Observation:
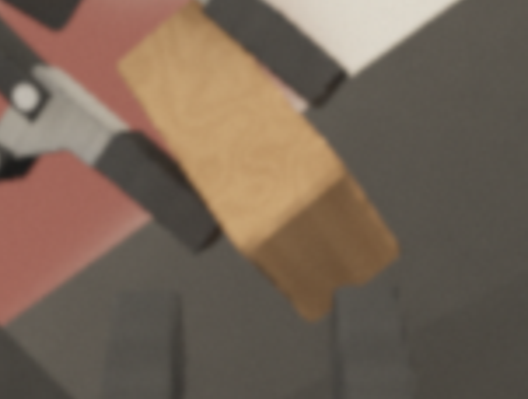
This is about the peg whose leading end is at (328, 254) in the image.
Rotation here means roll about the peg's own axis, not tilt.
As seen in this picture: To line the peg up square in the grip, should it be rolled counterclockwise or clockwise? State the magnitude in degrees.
15 degrees counterclockwise
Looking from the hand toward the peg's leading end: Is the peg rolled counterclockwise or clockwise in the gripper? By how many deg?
15 degrees counterclockwise
